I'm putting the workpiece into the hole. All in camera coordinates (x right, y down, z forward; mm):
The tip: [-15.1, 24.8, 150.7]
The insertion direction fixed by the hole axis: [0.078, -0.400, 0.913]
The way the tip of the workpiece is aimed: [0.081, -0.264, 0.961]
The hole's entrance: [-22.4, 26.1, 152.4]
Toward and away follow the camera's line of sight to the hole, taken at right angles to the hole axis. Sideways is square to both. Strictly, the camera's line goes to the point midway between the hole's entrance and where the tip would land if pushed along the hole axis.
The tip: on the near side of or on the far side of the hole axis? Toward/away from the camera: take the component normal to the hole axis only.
near side
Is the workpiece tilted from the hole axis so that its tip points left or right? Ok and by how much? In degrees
3° right
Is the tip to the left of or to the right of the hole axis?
right
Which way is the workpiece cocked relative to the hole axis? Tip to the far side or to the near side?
far side
